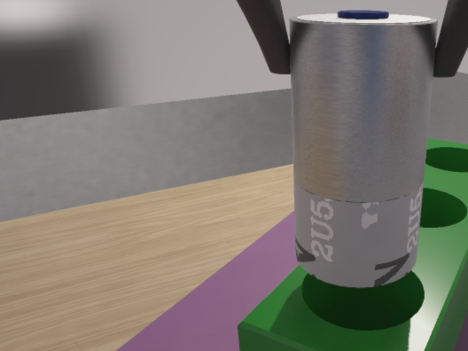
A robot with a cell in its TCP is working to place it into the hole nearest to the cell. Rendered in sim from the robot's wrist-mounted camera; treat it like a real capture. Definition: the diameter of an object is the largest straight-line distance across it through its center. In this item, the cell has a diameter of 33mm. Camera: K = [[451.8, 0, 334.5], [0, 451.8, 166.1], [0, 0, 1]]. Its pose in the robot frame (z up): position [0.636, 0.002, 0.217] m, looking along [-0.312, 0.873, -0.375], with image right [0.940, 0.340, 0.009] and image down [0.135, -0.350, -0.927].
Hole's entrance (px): (362, 287)

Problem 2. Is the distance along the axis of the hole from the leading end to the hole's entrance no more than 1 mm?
No
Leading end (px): (355, 251)
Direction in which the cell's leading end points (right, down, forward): [-0.01, 0.93, 0.37]

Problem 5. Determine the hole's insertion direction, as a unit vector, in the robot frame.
[0.00, 0.00, -1.00]
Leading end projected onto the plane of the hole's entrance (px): (354, 284)

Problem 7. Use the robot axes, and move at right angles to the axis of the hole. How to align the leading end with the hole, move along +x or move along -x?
+x

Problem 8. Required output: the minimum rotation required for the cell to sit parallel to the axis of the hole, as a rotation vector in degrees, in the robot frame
[0, 0, 0]
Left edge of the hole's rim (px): (302, 284)
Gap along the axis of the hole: 11 mm

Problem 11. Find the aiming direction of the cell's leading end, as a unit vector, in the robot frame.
[0.00, 0.00, -1.00]

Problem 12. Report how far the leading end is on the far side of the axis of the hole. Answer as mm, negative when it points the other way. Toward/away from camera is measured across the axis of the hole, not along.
1

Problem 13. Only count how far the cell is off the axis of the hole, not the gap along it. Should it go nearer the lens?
Yes
